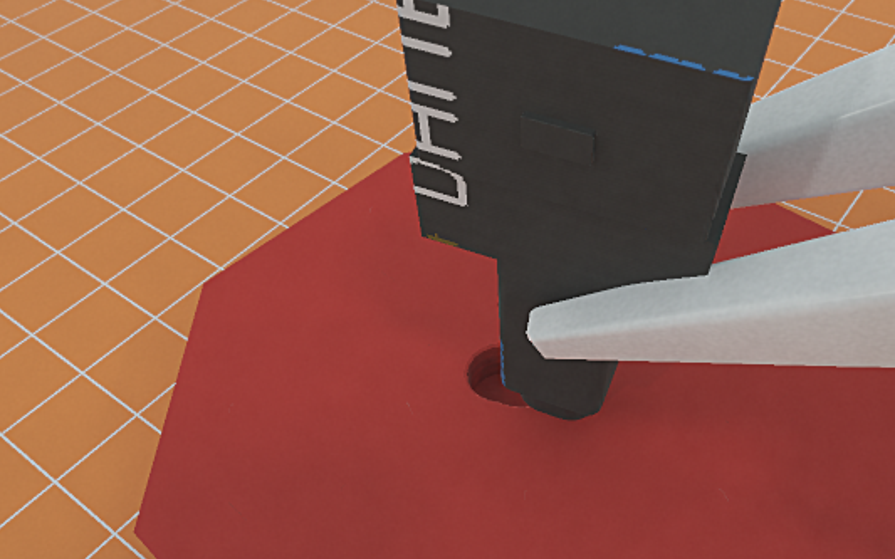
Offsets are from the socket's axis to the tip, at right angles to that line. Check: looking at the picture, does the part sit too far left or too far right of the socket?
Too far right
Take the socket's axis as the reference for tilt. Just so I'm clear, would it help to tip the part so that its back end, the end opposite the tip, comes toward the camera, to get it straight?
No
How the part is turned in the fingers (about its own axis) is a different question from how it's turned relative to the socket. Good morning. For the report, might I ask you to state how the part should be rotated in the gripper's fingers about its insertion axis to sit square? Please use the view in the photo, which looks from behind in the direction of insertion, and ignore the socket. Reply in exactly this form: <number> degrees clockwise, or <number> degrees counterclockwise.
11.7 degrees counterclockwise
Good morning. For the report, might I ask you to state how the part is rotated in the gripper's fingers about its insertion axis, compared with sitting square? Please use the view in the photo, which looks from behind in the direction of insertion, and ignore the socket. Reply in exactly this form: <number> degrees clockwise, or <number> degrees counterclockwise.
11.7 degrees clockwise
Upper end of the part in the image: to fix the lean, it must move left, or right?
left
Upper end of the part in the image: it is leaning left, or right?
right
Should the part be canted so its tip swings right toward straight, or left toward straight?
Right
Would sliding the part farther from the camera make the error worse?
No
